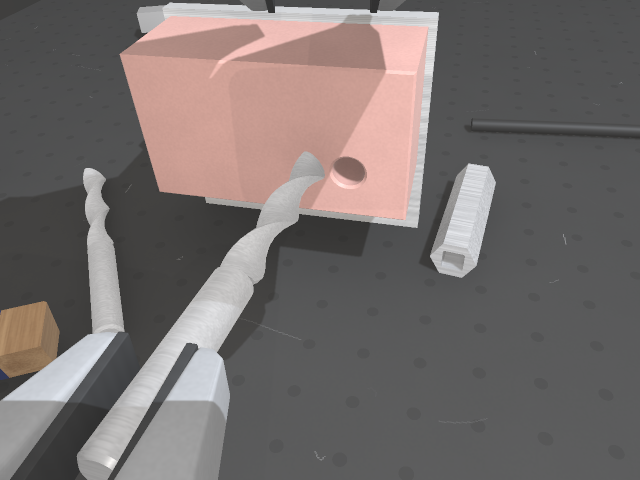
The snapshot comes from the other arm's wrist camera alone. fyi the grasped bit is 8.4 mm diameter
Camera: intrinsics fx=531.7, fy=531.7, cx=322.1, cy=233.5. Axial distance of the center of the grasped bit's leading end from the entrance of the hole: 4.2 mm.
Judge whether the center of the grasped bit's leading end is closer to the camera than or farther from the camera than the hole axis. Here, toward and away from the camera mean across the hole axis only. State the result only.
Closer
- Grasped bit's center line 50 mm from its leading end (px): x=233, y=282
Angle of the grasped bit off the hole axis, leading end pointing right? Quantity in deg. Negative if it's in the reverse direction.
+5
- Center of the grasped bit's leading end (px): x=313, y=164
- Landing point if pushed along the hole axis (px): x=317, y=156
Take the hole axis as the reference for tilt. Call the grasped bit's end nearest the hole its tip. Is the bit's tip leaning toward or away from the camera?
It's leaning away from the camera.
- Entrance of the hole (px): x=347, y=173
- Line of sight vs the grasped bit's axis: 32°
